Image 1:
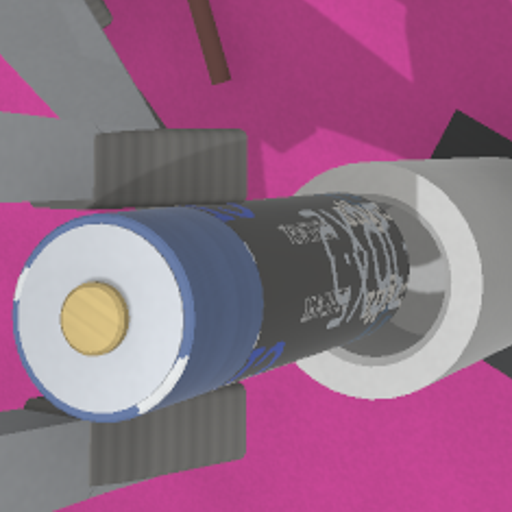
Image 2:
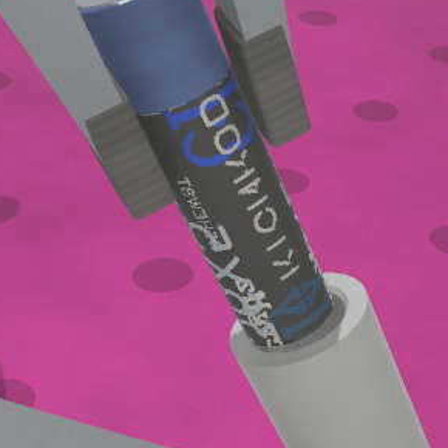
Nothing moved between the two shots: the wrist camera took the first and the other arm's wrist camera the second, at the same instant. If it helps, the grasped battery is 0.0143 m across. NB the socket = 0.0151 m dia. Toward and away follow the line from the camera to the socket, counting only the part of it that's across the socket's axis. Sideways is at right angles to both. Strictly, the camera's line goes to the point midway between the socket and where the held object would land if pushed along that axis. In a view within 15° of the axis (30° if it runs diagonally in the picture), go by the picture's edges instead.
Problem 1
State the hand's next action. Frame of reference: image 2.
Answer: Move the grasped battery 1.0 mm right and 2.4 mm away from the camera. Then guide it straight in.
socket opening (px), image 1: (369, 279)
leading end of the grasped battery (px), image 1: (340, 266)
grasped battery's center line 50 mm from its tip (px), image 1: (98, 317)
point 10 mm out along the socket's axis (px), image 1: (335, 288)
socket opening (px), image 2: (297, 317)
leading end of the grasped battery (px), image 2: (290, 317)
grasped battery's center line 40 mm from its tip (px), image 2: (166, 64)
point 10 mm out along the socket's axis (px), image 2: (272, 265)
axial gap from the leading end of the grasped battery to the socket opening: 2.1 mm
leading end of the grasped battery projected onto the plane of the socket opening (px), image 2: (295, 328)
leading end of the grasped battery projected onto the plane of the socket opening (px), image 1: (347, 264)
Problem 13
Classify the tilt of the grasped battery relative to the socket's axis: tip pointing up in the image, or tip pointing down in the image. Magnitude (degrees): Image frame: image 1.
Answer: 0 deg
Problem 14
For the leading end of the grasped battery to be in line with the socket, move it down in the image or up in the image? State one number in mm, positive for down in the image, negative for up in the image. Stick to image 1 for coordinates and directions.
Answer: 1.9
